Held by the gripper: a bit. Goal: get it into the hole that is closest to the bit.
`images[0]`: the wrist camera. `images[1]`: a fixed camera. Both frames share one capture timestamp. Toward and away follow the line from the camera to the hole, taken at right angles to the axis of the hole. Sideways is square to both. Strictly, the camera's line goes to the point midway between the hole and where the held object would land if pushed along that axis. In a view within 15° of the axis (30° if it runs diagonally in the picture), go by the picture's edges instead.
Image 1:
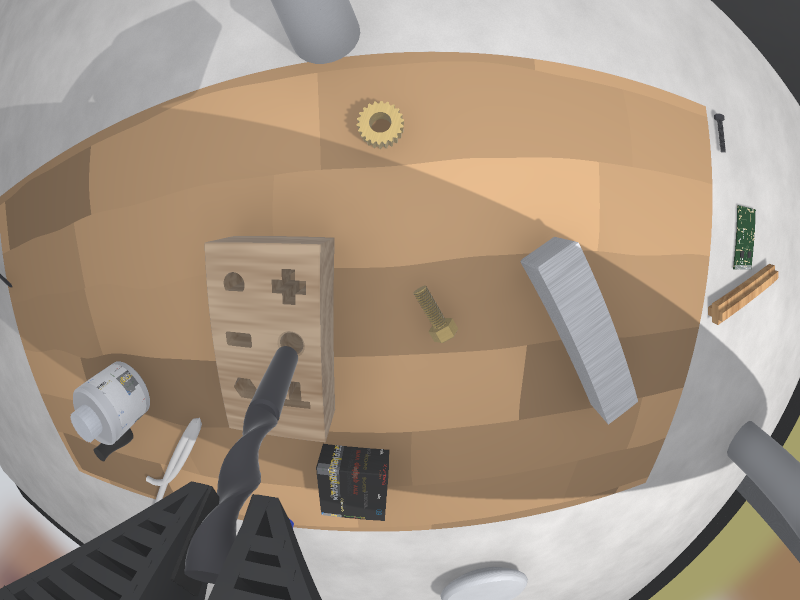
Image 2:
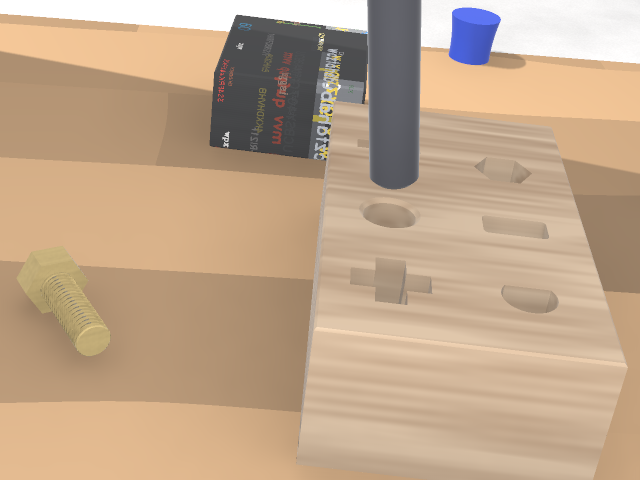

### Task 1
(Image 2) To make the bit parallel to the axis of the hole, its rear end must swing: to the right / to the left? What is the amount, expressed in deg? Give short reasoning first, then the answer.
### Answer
Leading end at (394,179)
30 mm back along its center line: (394,48)
If it were straight, that would be at (415,47)
The difference has a component of 20.7 px to the left
At about 5.02 px/mm, that's 20.7 / 5.02 = 4.1 mm
Its rear end leans asin(4.1 / 30) = 8° that way, so its leading end points to the right
Answer: 8° right

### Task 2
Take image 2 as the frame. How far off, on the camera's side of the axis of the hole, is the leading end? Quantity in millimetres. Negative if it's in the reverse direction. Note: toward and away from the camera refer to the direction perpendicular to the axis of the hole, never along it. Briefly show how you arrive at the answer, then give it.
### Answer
Image 2: leading end at (394,179), hole at (389,212)
Image 1: leading end at (287,356), hole at (290,344)
Let g be the gap along the axis, d the offset away from image 2's camera, and s the offset to the right in image 2
s ≈ -0.2 mm
In image 2 it looks 7.1 mm out along the axis: 0.88 g + 0.48 d = 7.1
In image 1 it looks 1.7 mm across the axis (right is positive): 0.52 d - 0.85 s = 1.7
Solving: g = 6.5 mm, d = 2.9 mm
Answer: -2.9

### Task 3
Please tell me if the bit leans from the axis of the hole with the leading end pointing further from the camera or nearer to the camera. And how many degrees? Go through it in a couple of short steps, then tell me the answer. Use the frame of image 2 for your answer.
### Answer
If it were straight, the bit would be seen about 63° from end-on
It's seen about 60° from end-on
Its rear end leans 63 - 60 = 3° nearer to the camera, so its leading end points further from the camera
Answer: 3° further

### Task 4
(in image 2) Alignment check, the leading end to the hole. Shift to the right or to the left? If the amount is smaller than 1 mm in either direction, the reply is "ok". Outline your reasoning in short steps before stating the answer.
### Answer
Leading end at (394,179), hole at (389,212)
Gap along the axis ≈ 6.6 mm
Pushed straight in, it lands at (389,206)
Its miss has a component of 1.1 px to the left
Scale that way ≈ 4.65 px/mm
Offset = 1.1 / 4.65 = 0.2 mm
Answer: ok

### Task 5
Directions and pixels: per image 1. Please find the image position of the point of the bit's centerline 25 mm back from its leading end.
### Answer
(276,381)

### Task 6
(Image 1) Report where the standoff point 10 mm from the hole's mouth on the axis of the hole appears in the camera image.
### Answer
(284,353)

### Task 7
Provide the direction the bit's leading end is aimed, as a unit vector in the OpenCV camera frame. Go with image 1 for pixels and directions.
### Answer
[-0.15, -0.23, 0.96]

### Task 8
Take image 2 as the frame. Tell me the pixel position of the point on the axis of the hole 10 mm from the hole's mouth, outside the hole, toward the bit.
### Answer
(396,171)

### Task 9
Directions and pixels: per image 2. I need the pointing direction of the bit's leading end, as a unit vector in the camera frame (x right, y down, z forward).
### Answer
[0.04, 0.84, 0.54]

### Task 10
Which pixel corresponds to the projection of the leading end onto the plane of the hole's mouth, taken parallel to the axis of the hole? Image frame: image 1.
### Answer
(291,350)
